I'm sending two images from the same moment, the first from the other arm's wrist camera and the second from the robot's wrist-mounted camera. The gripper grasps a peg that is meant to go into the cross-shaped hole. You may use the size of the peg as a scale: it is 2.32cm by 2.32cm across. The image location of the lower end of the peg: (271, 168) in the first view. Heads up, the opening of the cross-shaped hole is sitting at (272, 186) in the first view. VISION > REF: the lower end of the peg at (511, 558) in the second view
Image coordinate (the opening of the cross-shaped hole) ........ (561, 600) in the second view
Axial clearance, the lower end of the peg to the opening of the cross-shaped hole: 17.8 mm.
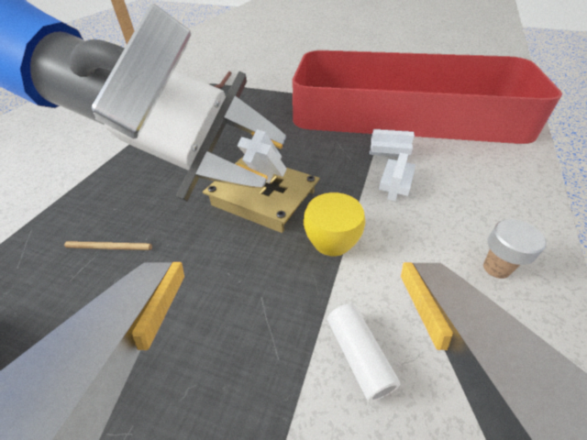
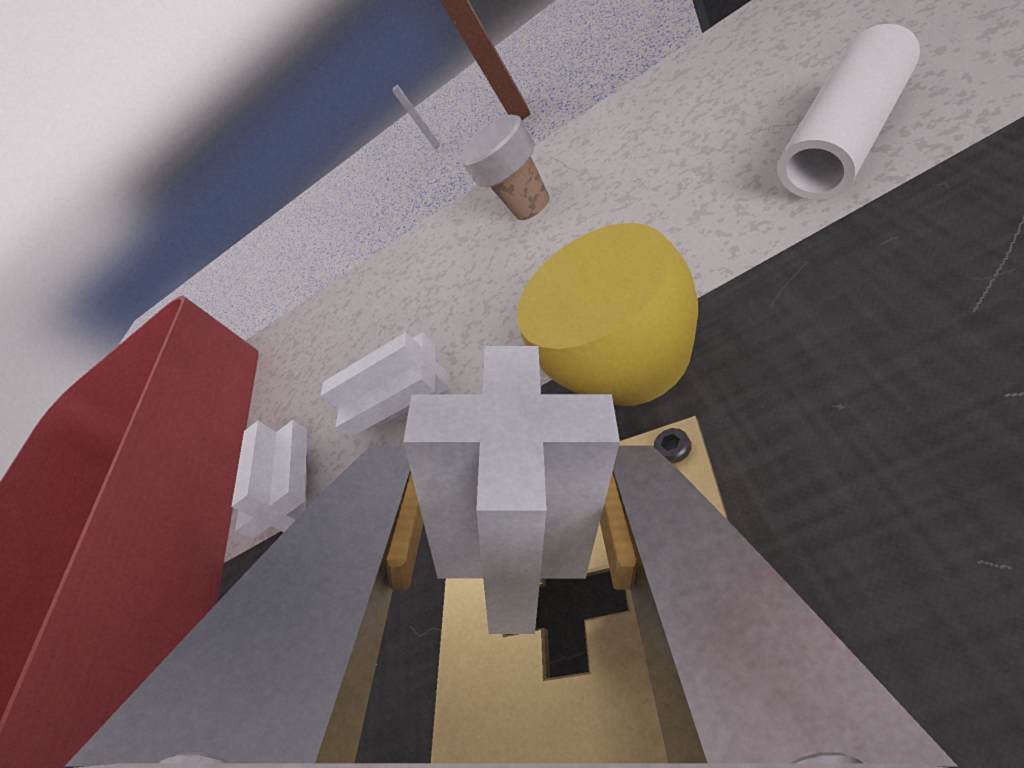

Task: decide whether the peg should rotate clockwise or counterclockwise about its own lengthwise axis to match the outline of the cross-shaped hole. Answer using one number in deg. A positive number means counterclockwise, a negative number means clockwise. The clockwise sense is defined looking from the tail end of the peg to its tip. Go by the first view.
0

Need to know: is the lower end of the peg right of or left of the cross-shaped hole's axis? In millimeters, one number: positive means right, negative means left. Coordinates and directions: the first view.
0.6

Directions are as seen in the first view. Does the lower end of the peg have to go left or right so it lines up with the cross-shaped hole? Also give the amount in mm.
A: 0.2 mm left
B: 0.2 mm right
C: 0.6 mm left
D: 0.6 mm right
C

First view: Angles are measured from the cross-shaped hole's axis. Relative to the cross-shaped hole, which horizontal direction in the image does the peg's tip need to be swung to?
Left

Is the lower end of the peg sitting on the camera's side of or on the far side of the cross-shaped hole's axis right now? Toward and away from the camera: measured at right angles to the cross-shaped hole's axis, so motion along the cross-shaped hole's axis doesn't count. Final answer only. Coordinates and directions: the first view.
Camera's side

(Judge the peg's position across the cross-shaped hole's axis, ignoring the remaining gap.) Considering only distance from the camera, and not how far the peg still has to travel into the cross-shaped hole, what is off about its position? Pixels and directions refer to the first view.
It is too close to the camera

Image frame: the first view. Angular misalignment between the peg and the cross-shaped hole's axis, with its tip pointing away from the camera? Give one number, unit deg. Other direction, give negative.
27
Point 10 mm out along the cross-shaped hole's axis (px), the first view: (271, 176)
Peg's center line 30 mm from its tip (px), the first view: (257, 149)
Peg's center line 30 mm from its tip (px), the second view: (511, 448)
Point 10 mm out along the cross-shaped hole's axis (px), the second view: (533, 581)
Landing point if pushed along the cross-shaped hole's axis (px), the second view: (563, 593)
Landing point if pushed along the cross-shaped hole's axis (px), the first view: (273, 186)

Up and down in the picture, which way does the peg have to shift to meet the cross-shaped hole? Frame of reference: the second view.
Down

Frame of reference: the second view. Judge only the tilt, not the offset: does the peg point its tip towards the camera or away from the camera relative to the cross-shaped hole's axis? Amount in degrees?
Away, 25°

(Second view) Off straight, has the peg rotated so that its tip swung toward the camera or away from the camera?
Away from the camera

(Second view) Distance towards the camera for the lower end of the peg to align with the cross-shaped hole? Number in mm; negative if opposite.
0.3
